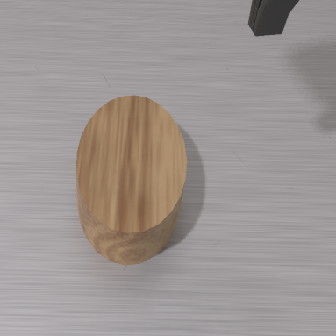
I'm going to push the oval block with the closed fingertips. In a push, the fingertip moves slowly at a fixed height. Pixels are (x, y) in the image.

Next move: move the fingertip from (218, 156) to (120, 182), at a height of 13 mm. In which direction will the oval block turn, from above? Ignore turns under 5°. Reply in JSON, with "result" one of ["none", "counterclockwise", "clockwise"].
{"result": "none"}

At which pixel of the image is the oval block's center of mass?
(130, 173)

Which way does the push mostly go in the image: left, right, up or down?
left
